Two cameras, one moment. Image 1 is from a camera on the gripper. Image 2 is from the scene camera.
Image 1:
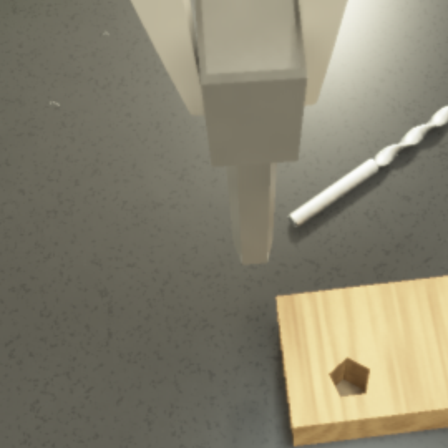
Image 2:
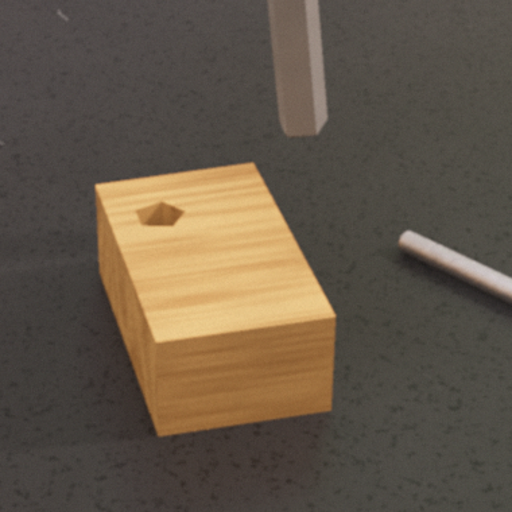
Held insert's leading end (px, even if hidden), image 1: (253, 248)
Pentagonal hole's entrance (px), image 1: (350, 378)
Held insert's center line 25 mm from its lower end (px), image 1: (252, 211)
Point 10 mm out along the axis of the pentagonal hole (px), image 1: (353, 366)
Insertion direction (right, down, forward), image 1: [0.02, 0.37, 0.93]
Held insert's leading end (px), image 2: (303, 127)
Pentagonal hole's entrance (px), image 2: (159, 214)
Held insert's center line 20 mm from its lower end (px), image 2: (296, 48)
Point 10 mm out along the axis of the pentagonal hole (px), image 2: (158, 174)
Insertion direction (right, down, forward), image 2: [0.07, 0.80, 0.60]
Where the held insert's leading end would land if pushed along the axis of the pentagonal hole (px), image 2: (302, 145)
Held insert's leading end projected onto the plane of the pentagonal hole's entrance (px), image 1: (254, 256)
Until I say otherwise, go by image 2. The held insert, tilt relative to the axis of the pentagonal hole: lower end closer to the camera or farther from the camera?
Farther
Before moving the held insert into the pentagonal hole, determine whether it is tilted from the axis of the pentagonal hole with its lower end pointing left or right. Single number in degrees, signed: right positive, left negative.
6
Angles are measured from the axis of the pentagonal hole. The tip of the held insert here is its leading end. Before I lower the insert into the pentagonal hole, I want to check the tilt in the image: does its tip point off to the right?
Yes
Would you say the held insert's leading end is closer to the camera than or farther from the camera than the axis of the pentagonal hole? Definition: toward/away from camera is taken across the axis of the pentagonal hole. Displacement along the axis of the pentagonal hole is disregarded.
Farther
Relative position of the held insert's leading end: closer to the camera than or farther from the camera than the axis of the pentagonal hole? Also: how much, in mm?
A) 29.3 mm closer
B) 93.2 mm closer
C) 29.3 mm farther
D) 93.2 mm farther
C
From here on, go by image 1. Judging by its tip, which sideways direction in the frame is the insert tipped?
Left
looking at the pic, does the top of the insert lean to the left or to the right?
right
